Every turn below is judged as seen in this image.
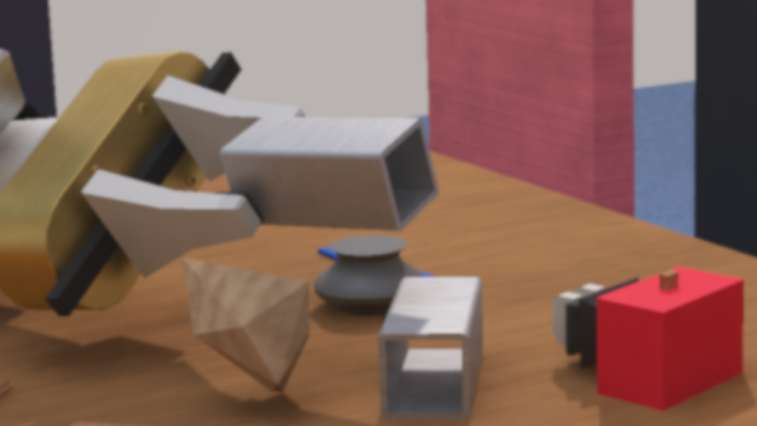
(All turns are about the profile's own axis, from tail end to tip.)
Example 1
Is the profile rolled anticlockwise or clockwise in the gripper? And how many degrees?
17° clockwise
